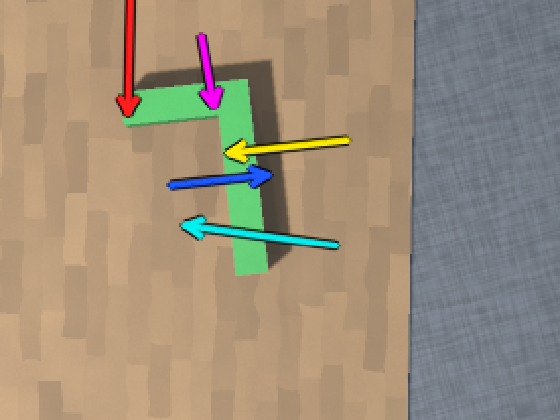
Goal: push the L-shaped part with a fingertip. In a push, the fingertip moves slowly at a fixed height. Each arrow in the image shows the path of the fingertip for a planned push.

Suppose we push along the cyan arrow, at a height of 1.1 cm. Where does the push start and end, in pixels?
From (336, 245) to (185, 225)

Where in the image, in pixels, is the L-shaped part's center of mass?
(218, 154)

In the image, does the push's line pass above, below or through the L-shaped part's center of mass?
Below it

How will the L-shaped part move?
It slides, and turns clockwise by about 40° (seen from above).
